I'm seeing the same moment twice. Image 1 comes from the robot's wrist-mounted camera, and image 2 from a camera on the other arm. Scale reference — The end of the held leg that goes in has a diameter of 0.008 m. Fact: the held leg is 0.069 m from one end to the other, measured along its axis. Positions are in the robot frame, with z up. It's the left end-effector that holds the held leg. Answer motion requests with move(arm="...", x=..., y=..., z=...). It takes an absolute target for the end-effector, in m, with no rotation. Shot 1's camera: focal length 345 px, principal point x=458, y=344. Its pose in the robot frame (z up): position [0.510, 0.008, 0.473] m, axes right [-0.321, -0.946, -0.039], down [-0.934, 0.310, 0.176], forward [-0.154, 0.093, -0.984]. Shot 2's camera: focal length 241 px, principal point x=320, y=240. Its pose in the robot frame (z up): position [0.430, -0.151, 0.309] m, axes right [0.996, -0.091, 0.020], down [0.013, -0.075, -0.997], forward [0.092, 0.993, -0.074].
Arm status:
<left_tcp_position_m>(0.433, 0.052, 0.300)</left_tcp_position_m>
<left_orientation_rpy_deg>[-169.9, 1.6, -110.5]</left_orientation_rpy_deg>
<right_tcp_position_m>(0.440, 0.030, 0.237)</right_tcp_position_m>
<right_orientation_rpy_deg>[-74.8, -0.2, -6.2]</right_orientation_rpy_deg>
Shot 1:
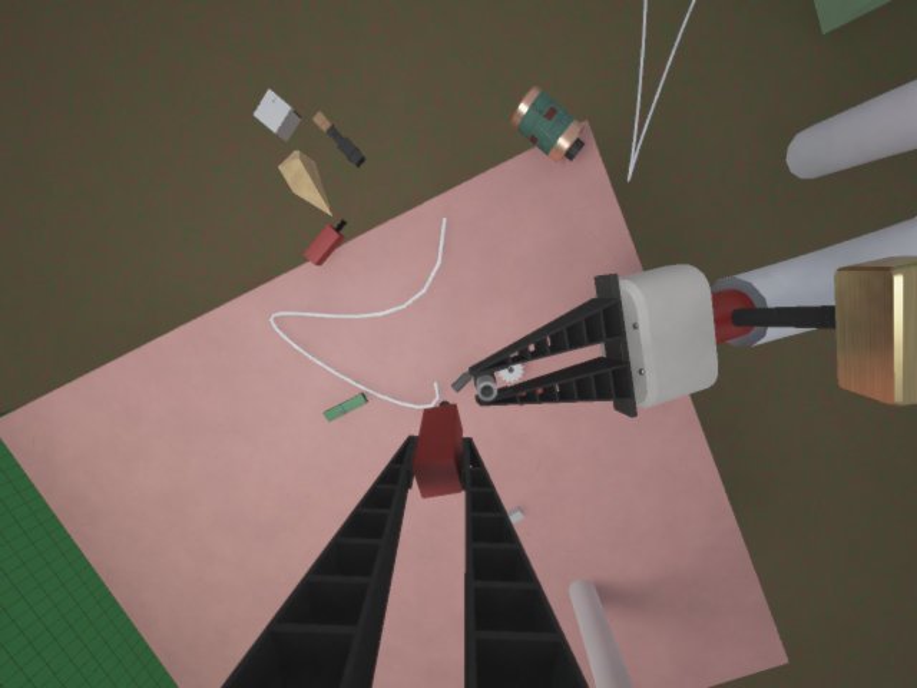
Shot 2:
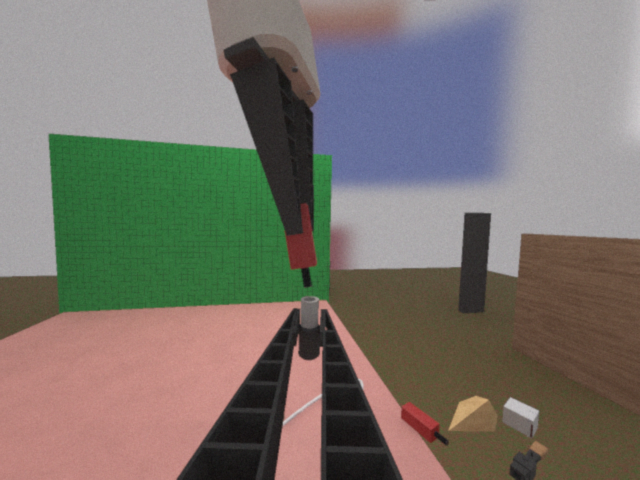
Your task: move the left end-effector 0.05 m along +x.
move(arm="left", x=0.483, y=0.052, z=0.300)
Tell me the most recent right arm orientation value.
[-74.8, -0.2, -6.2]
